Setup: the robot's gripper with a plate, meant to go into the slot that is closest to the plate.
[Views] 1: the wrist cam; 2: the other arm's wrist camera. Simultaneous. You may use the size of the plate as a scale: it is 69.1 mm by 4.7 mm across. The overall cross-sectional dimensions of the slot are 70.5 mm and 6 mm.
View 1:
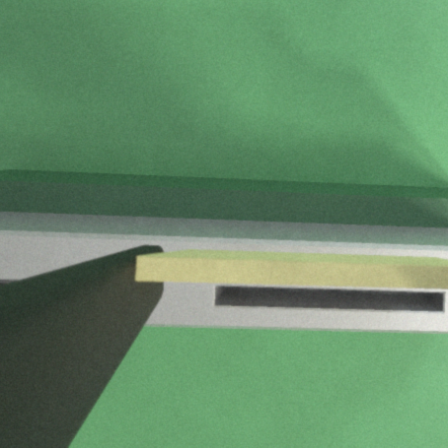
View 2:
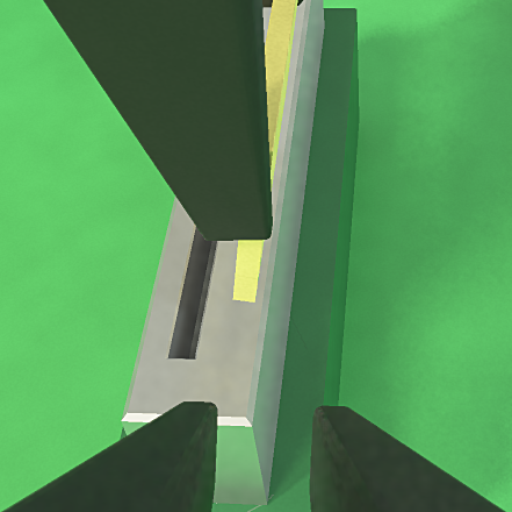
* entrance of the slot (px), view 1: (330, 299)
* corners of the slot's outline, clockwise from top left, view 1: (215, 286), (444, 293), (443, 312), (214, 306)
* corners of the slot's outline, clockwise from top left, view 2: (214, 137), (236, 138), (194, 357), (167, 356)
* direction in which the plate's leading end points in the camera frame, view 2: [-0.14, 0.63, 0.76]
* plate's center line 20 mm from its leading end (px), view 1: (314, 265)
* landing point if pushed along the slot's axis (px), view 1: (314, 251)
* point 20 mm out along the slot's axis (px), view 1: (331, 321)
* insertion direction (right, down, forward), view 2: [0.03, 0.65, 0.76]
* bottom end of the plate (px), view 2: (262, 183)
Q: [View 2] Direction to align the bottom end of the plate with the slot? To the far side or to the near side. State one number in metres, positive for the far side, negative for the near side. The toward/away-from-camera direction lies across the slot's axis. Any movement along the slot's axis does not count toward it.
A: -0.0016
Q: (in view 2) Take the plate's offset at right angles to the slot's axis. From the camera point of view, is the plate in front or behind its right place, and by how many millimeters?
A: Behind, 1.6 mm
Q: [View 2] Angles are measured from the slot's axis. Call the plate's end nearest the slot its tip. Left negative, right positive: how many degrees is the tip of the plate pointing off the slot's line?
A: -9°
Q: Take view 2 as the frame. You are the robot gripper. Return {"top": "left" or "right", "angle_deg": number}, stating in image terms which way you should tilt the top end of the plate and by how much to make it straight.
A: {"top": "left", "angle_deg": 9}
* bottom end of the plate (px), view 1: (314, 261)
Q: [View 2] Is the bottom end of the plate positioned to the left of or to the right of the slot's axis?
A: right
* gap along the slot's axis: 0.0134 m
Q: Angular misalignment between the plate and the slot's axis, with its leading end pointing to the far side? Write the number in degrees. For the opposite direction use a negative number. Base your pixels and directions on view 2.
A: 3
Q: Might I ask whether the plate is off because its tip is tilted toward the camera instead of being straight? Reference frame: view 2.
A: No
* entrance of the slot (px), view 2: (205, 236)
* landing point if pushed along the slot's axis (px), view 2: (267, 221)
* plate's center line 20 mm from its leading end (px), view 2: (269, 122)
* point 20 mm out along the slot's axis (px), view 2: (193, 179)
